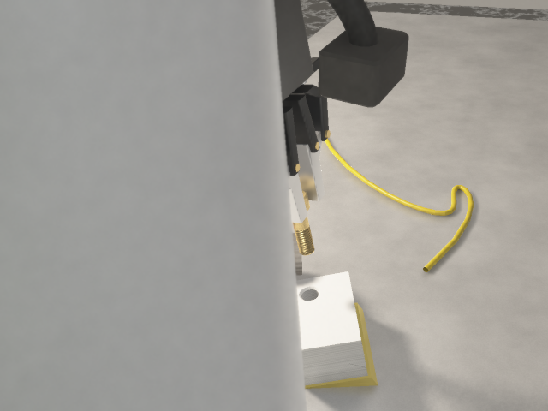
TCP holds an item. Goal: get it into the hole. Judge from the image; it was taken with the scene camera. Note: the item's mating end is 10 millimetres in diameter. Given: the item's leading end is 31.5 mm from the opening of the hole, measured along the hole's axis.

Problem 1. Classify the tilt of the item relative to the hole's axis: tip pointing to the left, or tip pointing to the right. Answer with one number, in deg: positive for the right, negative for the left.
0

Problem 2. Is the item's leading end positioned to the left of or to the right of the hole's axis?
right

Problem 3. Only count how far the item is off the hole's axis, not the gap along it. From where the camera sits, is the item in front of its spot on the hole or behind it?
behind

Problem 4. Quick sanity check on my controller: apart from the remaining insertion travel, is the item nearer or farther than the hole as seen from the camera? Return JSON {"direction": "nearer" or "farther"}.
{"direction": "farther"}

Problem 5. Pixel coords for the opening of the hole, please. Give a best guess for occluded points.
(309, 293)

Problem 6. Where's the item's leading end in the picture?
(307, 251)

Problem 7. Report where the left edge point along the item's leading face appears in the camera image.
(299, 252)

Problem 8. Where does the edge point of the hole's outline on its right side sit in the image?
(318, 291)

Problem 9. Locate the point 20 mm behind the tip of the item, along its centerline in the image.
(301, 225)

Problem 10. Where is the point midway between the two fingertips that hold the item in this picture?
(296, 206)

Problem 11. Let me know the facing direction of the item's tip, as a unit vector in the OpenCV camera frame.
[0.21, 0.84, 0.50]

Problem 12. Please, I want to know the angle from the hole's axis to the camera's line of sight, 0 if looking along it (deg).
51°

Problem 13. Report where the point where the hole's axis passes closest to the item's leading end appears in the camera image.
(300, 254)

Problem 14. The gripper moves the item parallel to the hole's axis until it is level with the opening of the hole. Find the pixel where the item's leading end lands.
(315, 289)

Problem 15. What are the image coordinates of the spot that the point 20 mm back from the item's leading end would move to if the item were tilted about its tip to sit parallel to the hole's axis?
(301, 225)
